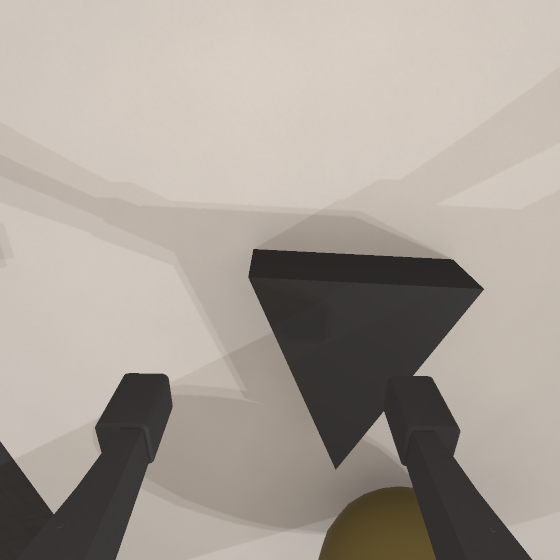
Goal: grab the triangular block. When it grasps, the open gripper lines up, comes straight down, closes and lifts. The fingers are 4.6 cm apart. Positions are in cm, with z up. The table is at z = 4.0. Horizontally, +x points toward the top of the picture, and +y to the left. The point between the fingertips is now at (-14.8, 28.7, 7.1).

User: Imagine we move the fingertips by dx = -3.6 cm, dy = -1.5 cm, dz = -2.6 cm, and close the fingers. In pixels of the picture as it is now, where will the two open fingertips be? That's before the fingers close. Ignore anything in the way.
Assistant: (253, 424) and (398, 425)

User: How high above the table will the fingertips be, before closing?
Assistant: 0.5 cm

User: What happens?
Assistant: It's held firmly, and lifts cleanly.

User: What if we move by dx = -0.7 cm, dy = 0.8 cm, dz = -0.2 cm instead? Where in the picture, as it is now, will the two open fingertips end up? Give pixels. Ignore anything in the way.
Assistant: (144, 408) and (345, 410)

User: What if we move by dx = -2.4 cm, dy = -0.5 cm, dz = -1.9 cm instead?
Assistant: (215, 410) and (377, 412)
